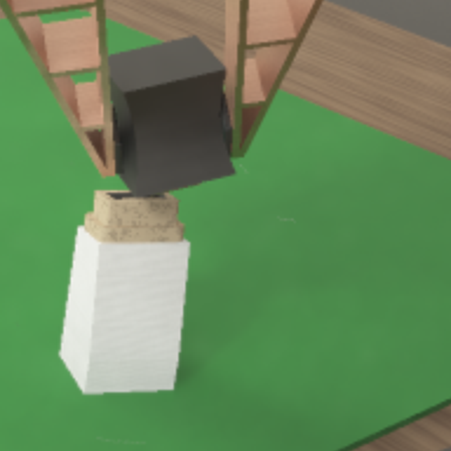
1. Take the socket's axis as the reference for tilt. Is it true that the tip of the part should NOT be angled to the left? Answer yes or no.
no
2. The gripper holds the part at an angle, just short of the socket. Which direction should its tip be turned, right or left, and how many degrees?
Left, 10 degrees
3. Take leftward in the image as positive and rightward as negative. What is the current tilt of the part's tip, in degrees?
-10°
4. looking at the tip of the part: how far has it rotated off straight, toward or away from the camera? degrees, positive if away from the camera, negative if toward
+15°
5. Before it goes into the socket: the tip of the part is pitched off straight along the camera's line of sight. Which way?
Away from the lens
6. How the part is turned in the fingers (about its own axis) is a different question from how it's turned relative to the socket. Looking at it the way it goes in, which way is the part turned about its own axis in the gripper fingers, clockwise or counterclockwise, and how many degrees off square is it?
11° counterclockwise
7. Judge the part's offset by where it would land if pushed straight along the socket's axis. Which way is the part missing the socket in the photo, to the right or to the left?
It's missing it to the right.
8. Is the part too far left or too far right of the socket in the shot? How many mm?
Right, 9 mm
